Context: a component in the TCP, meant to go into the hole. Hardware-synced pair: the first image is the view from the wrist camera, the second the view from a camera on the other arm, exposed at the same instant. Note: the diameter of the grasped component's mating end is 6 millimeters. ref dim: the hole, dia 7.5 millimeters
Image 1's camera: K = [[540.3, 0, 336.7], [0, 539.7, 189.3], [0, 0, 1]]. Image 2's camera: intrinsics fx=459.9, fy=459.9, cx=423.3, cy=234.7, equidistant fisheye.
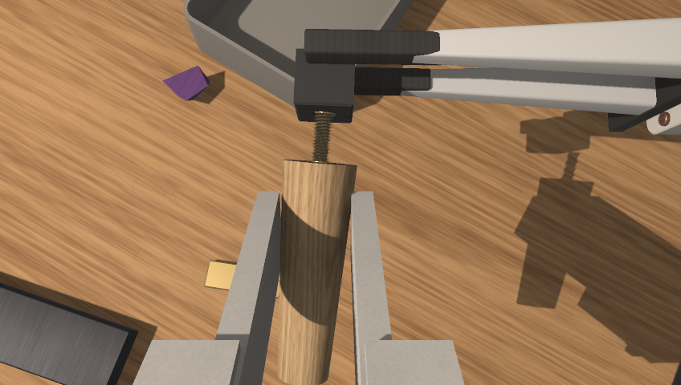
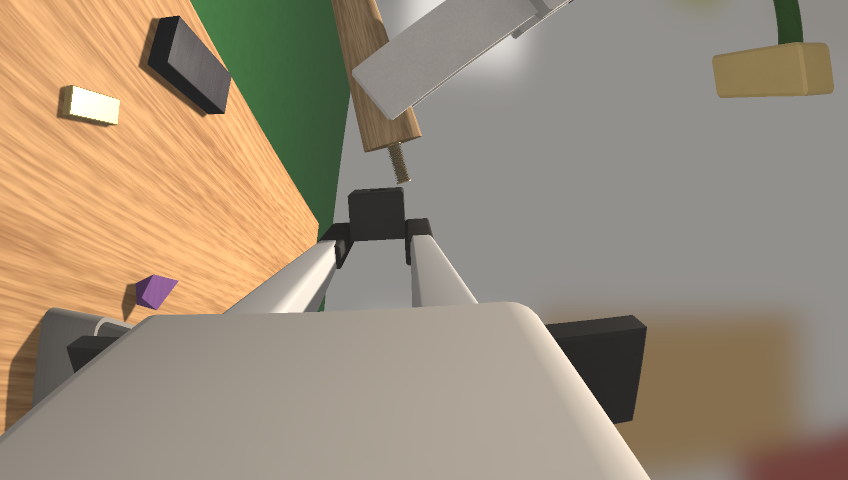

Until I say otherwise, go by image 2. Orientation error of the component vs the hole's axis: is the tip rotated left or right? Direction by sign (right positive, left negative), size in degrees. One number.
13
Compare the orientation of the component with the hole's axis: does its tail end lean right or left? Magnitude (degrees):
Left, 13°
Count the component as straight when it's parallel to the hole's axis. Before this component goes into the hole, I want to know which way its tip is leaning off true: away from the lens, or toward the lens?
Toward the lens
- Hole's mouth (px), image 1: [324, 114]
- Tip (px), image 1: [324, 112]
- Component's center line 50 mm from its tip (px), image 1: [311, 273]
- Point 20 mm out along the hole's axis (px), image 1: [321, 175]
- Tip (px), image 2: [403, 182]
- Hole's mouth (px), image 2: [377, 190]
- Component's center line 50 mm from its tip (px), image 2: [369, 59]
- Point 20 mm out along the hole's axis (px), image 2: [374, 138]
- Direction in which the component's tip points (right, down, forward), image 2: [0.27, 0.95, 0.15]
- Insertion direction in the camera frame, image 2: [0.05, 0.98, 0.19]
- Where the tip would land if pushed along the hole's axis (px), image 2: [404, 188]
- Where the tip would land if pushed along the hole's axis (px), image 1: [324, 104]
